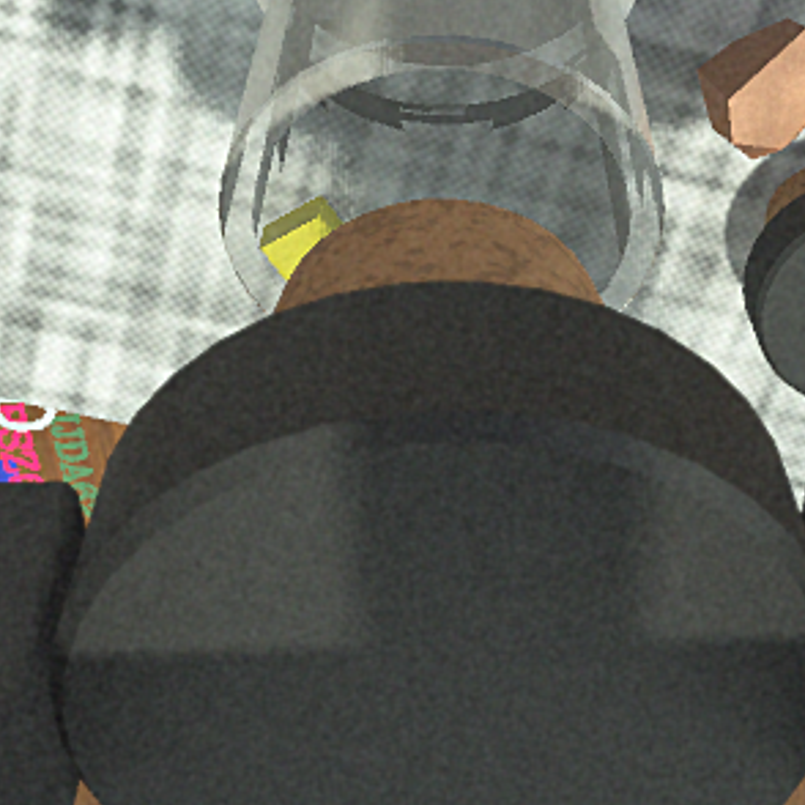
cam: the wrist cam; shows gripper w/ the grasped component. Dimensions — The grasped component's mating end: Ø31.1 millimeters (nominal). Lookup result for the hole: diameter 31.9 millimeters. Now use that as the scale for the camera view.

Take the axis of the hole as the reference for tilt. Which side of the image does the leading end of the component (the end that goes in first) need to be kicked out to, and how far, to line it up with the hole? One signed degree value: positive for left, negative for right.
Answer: -1.6°
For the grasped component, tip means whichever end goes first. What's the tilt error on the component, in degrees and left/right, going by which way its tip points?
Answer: 1.6° left
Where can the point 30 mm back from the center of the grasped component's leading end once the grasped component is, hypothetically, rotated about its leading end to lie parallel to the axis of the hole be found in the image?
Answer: (433,725)
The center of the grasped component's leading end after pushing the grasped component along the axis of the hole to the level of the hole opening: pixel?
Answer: (440,242)
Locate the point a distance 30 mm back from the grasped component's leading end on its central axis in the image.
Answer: (448,701)
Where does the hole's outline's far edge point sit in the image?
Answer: (439,361)
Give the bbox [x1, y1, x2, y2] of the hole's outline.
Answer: [254, 69, 630, 361]
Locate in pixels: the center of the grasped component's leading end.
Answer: (439,332)
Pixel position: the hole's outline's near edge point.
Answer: (443,69)
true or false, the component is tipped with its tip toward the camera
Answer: false
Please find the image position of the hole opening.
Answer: (441,226)
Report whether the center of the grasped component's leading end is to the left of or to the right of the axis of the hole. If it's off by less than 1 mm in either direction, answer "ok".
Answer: ok
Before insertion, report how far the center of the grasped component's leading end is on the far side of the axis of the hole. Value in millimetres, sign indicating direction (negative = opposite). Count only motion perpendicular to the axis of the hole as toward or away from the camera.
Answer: 1.7
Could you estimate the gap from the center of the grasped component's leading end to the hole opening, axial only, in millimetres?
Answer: 10.4 mm
